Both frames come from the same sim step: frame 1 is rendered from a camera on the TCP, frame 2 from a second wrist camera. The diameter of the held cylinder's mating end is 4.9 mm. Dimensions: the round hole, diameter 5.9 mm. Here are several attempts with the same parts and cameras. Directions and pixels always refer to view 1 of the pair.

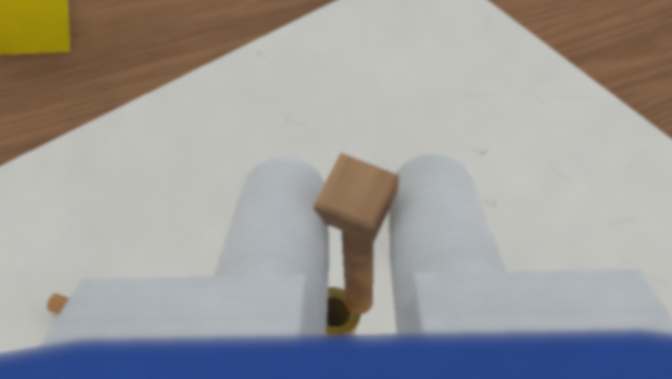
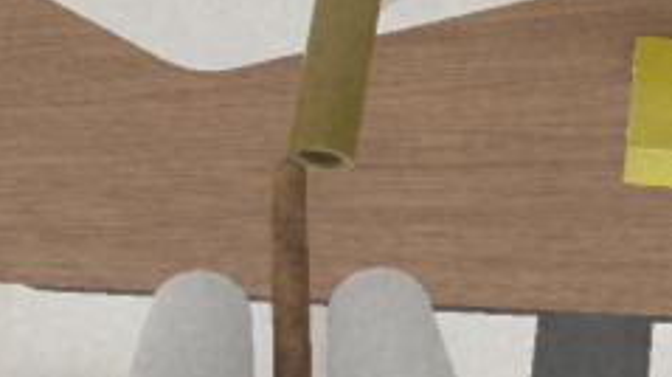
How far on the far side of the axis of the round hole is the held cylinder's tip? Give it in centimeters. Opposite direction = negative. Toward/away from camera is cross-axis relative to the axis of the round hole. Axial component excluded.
0.24
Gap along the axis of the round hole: 0.11 cm

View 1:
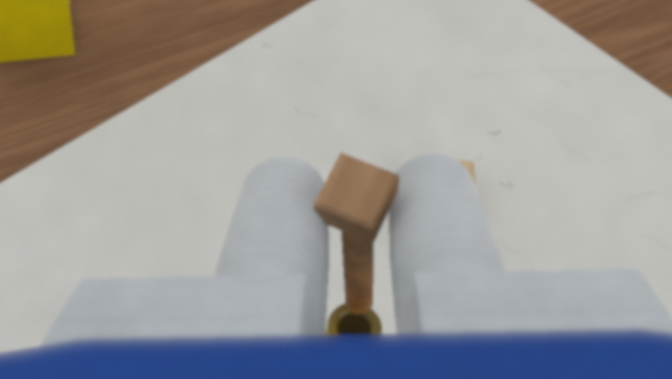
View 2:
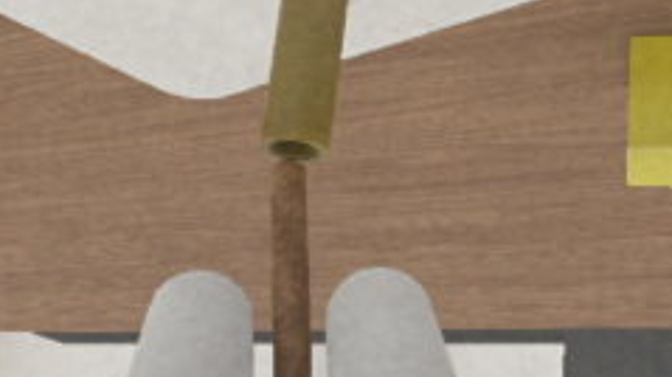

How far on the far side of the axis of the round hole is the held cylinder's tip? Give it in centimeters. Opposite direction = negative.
0.45
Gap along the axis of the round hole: 0.05 cm

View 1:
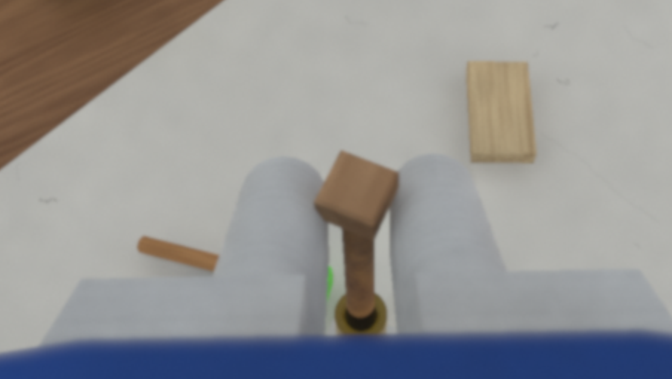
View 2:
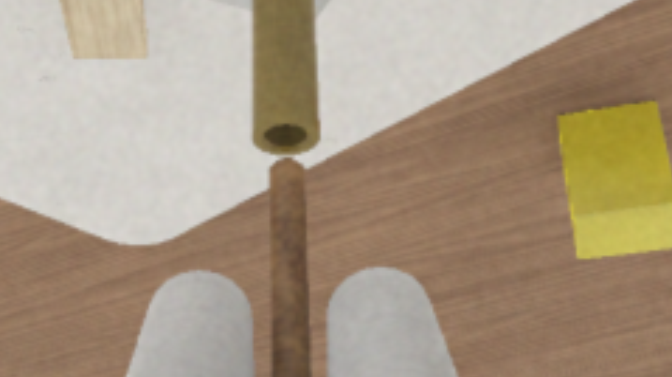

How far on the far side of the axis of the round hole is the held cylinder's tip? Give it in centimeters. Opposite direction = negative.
0.03
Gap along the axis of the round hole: 0.39 cm

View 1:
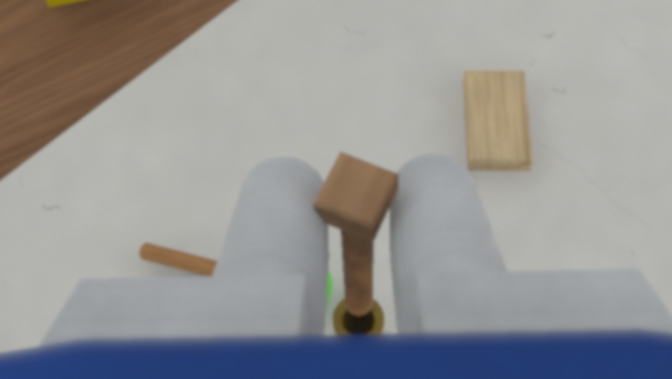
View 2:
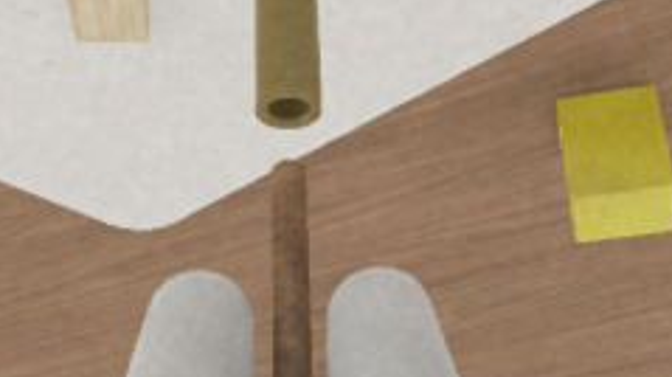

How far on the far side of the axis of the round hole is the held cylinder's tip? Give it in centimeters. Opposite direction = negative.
-0.01
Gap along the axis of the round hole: 0.86 cm

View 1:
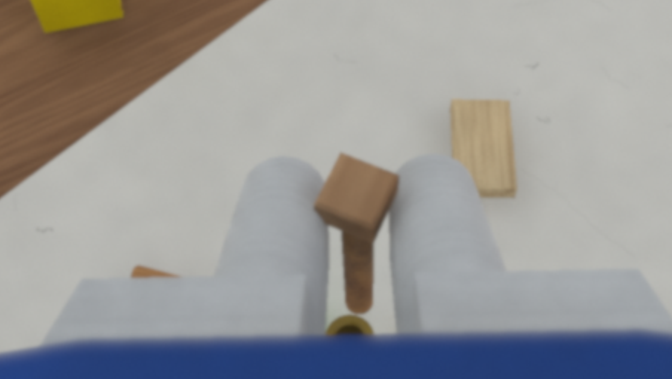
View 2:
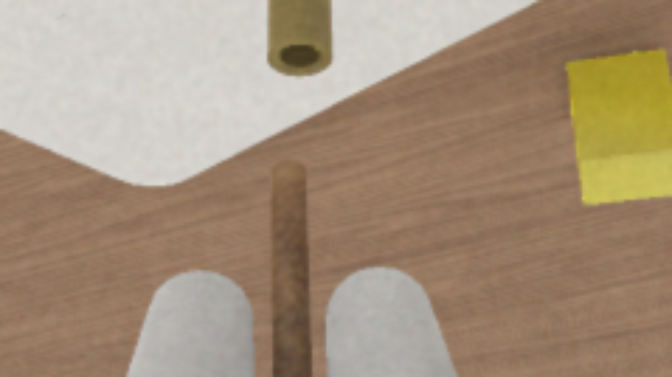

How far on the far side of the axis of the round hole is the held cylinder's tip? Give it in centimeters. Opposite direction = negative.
0.06
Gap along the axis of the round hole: 1.70 cm

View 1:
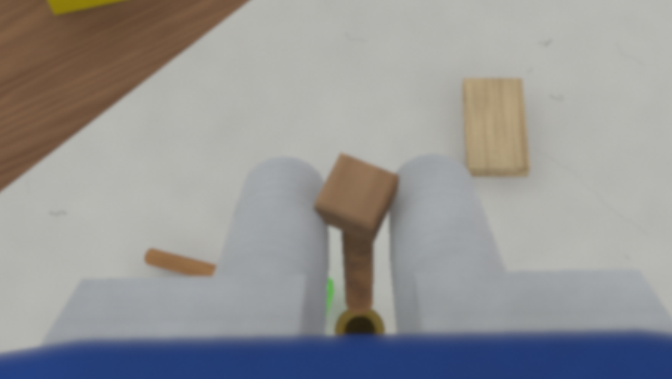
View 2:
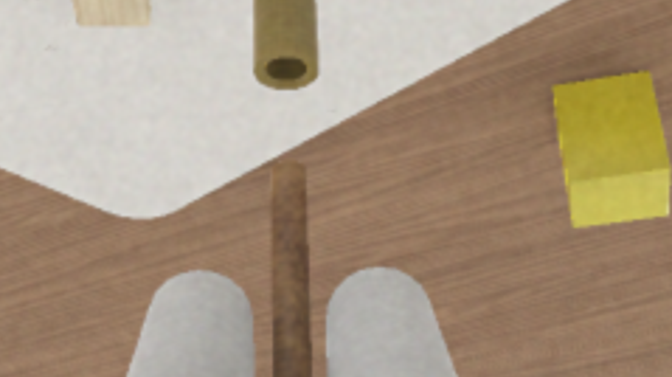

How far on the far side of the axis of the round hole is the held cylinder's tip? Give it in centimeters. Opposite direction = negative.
0.00
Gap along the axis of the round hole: 1.55 cm
